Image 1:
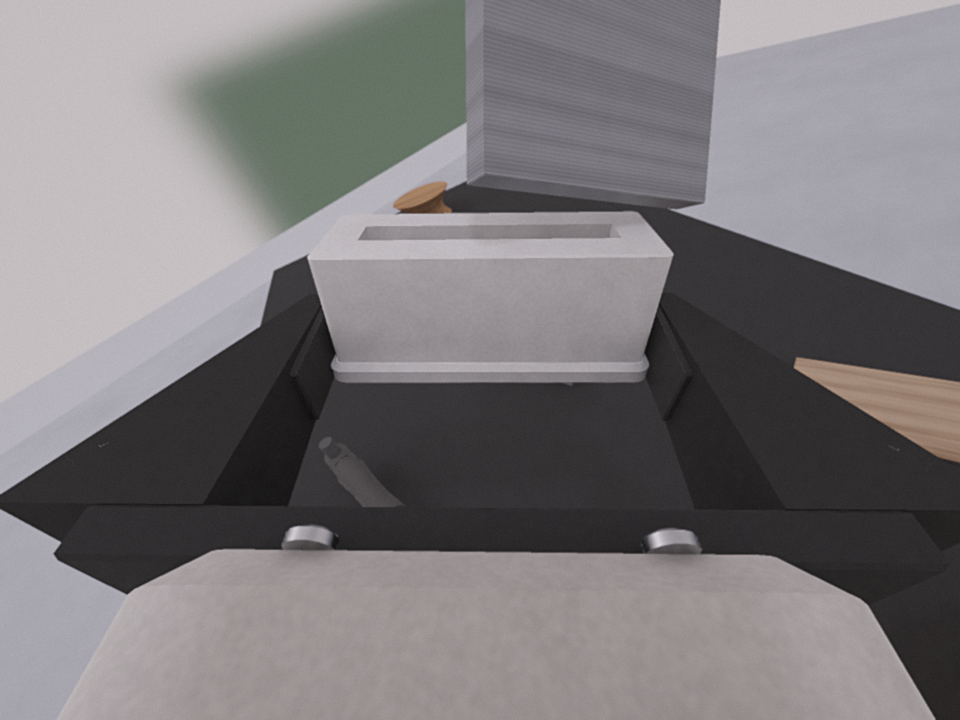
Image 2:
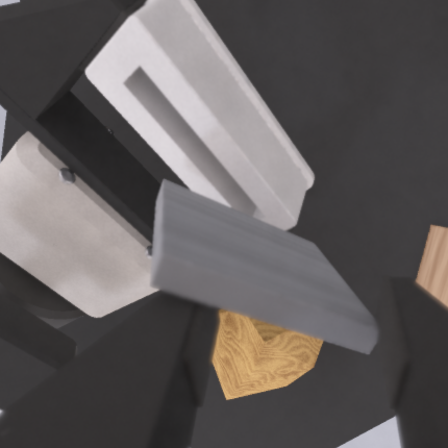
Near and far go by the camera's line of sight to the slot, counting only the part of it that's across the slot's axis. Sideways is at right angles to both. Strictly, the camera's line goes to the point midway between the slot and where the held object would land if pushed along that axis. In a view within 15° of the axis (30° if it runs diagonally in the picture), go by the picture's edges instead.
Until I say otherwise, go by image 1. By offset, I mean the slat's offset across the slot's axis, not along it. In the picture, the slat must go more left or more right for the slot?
More left

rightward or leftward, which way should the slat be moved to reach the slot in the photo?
leftward

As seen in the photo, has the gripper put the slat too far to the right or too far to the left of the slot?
It has put it too far to the right.

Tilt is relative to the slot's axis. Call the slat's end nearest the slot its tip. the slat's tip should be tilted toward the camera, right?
no

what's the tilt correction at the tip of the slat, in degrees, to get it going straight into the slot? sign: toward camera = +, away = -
-29°
